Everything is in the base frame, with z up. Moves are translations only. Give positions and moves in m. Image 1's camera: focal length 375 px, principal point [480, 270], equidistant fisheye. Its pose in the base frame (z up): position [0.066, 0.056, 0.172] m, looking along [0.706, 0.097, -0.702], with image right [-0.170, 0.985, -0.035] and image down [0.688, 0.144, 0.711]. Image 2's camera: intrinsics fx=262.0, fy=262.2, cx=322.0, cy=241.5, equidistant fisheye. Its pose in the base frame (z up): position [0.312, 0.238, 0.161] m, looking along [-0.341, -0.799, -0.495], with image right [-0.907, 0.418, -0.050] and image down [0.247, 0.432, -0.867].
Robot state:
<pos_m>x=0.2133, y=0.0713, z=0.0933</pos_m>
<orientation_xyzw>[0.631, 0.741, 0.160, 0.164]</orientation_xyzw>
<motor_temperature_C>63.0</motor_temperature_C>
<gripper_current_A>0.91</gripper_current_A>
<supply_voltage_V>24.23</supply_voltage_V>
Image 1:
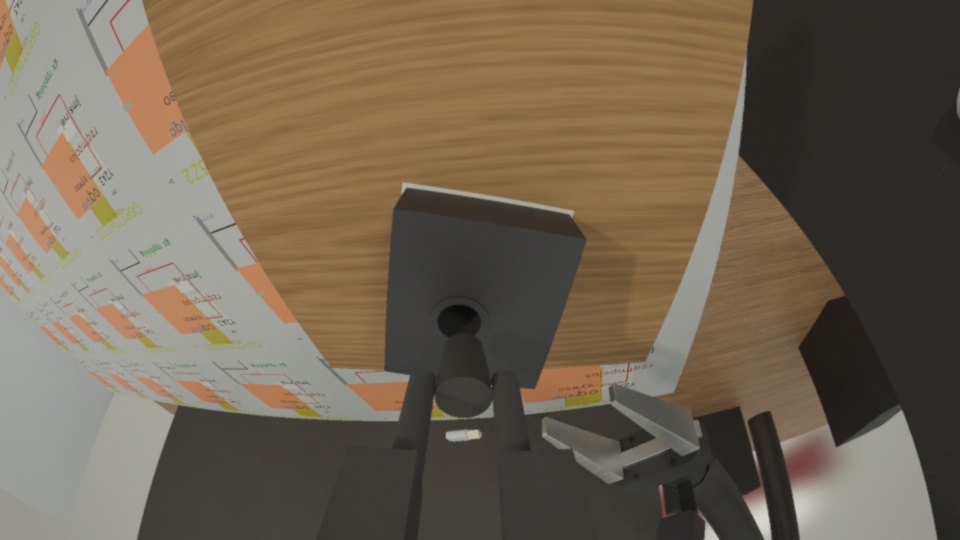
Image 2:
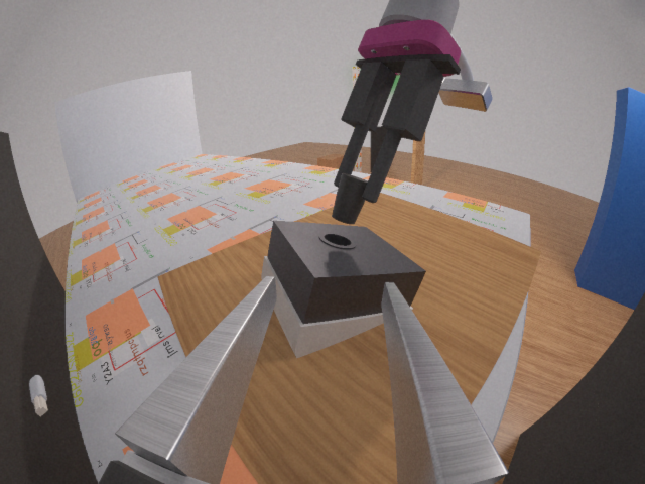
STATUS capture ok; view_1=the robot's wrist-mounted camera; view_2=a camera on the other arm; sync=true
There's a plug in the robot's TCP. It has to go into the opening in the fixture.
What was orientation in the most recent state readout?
[0.631, 0.741, 0.160, 0.164]
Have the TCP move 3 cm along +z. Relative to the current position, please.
x=0.0000, y=0.0000, z=0.0300
